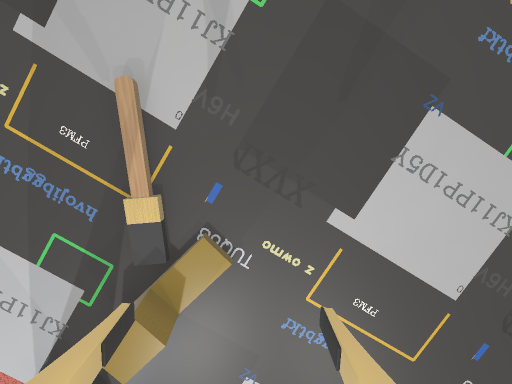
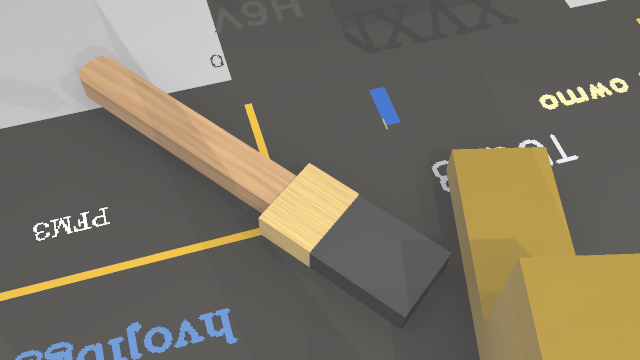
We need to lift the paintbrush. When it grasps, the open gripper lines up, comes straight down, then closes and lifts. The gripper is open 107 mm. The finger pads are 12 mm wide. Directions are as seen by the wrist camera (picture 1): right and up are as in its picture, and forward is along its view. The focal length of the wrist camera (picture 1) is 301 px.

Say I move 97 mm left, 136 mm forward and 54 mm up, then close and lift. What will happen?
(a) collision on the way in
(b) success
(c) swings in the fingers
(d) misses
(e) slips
b

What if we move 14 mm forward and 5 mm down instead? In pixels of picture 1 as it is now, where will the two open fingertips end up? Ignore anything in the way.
[143, 310] and [314, 314]

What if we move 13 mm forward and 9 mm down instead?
[143, 317] and [315, 321]
